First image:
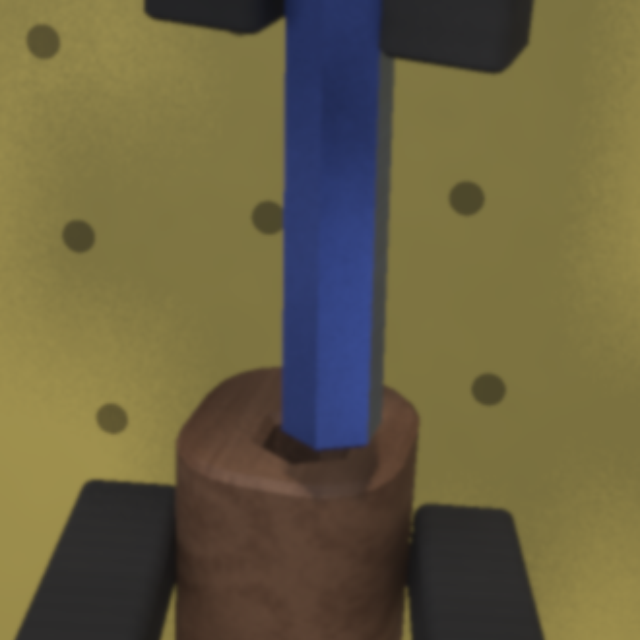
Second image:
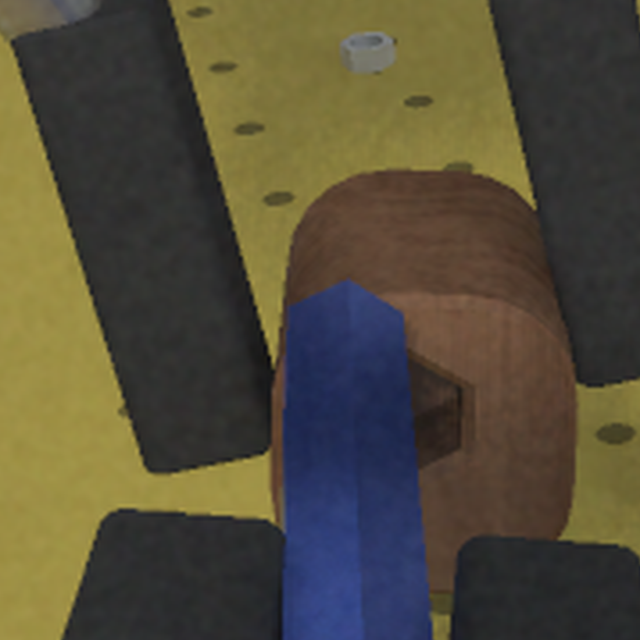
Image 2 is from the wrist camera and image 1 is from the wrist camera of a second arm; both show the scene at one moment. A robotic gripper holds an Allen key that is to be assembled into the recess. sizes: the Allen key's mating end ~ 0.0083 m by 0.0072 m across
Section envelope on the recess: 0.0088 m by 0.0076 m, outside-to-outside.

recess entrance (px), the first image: (309, 434)
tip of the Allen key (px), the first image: (332, 430)
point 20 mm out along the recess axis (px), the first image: (318, 224)
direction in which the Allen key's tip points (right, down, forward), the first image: [-0.03, 0.94, 0.34]
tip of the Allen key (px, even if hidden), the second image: (343, 337)
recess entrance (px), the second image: (405, 422)
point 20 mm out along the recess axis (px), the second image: (406, 559)
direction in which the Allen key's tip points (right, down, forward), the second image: [-0.08, -0.28, 0.96]
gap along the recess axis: 5.6 mm
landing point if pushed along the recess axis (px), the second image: (345, 305)
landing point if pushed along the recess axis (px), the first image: (329, 490)
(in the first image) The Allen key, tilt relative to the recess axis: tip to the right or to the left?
right
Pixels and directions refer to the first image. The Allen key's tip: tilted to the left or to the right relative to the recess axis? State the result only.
right
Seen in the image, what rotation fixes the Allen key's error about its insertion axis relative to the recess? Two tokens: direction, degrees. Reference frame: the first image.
anticlockwise 3
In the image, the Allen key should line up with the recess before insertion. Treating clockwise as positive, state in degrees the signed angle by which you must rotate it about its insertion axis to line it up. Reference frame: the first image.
-3°
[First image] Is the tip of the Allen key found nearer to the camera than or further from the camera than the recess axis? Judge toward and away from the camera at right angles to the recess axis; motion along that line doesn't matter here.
nearer
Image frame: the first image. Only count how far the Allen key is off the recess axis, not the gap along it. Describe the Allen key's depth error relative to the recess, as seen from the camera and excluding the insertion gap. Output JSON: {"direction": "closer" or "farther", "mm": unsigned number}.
{"direction": "closer", "mm": 9.0}
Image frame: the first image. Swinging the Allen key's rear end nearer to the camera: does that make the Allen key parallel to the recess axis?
yes
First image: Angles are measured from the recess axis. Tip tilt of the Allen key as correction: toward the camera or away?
As correction, the tip should be tilted 2° away from the camera.
